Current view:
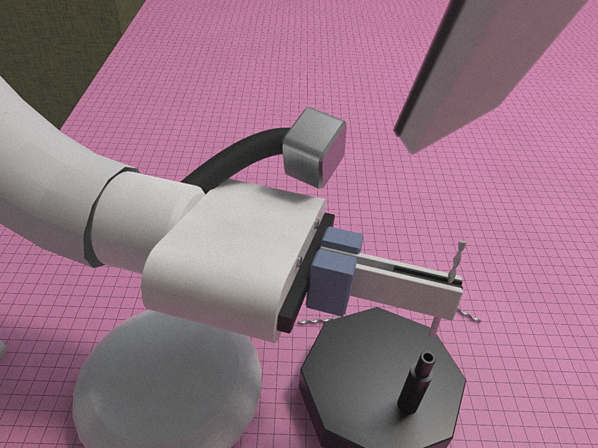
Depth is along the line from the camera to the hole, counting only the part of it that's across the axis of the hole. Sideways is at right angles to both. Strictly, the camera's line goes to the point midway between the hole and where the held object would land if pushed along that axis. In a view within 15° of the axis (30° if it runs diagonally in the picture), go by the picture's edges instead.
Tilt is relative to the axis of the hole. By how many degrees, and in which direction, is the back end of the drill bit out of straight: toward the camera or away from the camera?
13.6°, away from the camera

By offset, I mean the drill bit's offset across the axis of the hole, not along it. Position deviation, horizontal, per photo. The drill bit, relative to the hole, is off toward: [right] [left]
Left
